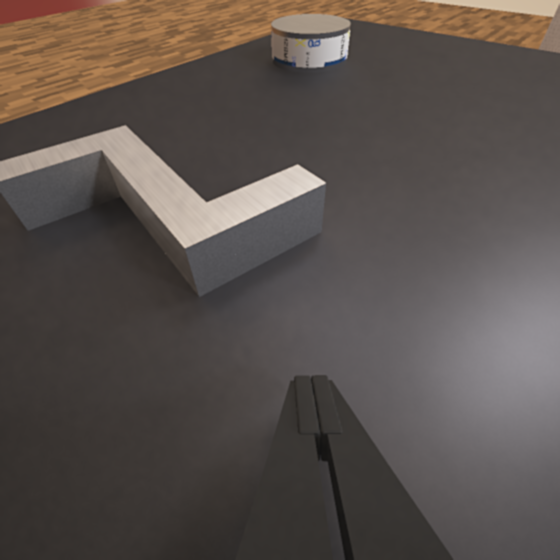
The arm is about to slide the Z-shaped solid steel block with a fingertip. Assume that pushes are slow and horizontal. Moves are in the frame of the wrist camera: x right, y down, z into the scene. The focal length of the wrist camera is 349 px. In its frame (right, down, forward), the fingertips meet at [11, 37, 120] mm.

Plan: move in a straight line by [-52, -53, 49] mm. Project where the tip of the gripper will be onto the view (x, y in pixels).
[193, 247]

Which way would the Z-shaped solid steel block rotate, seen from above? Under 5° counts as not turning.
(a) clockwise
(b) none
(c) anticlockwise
b

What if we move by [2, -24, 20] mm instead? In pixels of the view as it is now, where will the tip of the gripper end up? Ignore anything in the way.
[311, 312]

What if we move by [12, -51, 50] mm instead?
[326, 251]

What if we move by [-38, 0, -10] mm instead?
[192, 397]

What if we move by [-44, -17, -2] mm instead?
[181, 339]
